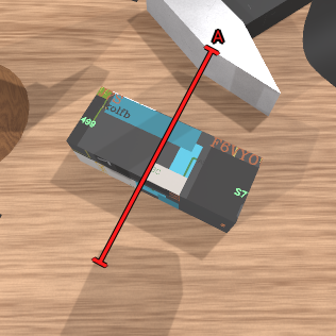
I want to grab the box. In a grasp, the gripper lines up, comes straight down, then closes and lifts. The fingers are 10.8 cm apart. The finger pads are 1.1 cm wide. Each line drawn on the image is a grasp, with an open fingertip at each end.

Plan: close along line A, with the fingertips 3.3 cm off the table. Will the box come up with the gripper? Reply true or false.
false
